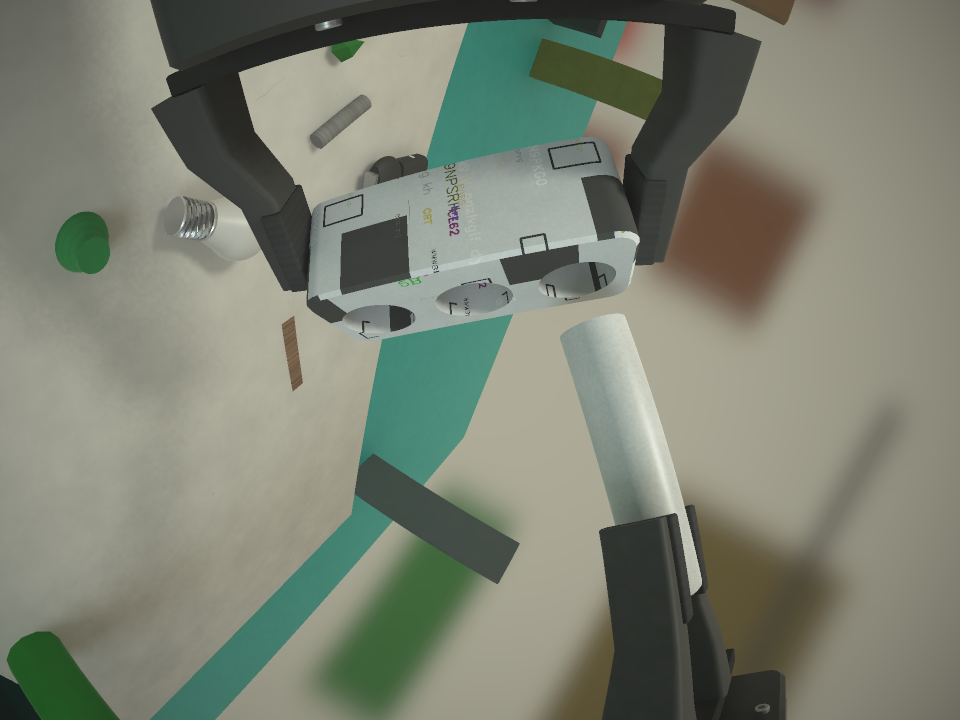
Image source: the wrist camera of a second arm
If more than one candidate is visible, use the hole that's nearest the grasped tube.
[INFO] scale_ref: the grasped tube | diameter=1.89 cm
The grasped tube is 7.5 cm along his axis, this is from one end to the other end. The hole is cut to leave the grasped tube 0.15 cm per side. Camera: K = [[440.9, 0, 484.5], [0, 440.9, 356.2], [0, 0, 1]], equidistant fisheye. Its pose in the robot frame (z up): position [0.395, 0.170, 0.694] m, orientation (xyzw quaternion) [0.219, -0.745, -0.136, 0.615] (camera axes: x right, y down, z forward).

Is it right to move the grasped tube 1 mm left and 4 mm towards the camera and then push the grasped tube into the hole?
No. Tilt the grasped tube's back end 8 degrees left and 4 degrees towards the camera, pivoting on its tip. Then make that move, and guide it straight in.
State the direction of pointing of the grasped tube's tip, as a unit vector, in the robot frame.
[-0.06, -0.70, -0.71]
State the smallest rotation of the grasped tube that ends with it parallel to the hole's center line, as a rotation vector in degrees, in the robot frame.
[-8, 2, -2]
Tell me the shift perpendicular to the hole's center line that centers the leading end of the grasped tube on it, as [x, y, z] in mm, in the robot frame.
[3.4, 0.9, -1.7]
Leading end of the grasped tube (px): (592, 328)
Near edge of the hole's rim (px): (573, 263)
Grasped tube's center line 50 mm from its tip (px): (647, 506)
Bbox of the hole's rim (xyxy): [538, 261, 615, 297]
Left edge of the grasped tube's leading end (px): (560, 338)
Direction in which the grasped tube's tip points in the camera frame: [-0.26, -0.93, 0.25]
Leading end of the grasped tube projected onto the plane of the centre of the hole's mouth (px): (583, 285)
